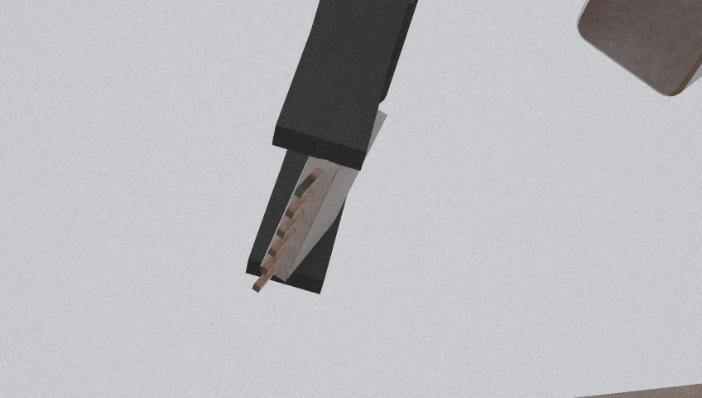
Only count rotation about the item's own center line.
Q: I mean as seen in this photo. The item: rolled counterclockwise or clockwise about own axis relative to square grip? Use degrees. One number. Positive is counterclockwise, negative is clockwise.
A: -4
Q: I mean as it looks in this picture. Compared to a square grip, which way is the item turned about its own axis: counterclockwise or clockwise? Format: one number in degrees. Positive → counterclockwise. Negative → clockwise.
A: -4
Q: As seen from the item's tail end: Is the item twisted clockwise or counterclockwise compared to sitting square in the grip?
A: counterclockwise
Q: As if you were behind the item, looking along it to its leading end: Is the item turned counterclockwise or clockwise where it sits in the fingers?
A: counterclockwise
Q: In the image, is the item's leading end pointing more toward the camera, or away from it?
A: toward
